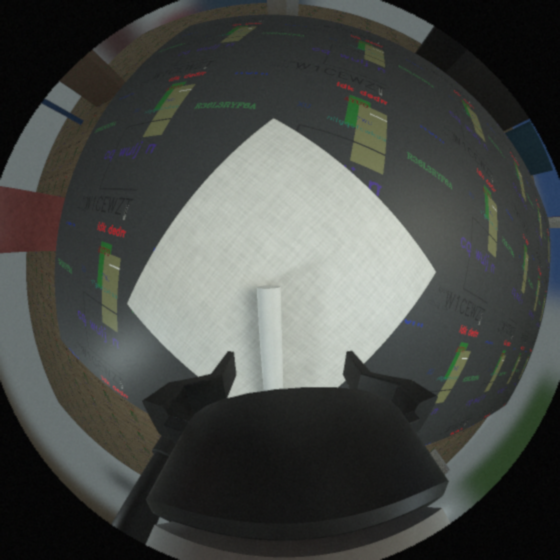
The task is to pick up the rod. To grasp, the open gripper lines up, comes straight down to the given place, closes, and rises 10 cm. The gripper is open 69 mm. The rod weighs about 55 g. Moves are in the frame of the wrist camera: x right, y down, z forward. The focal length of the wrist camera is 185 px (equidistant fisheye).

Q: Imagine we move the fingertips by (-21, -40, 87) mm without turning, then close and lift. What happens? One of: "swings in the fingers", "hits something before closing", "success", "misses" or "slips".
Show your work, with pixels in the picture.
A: Open fingertips: (233, 291) and (299, 292)
Their height above the table: 4 mm
Way in: clear.
The fingers overlap it by 20 mm from their tips.
Width at the pads: 24 mm
Once gripped, the pads press on it head-on.
Weight: about 55 g
Center of mass: (271, 349), 64 mm horizontally from the middle of where it's gripped
The pads can hold that.
Answer: success
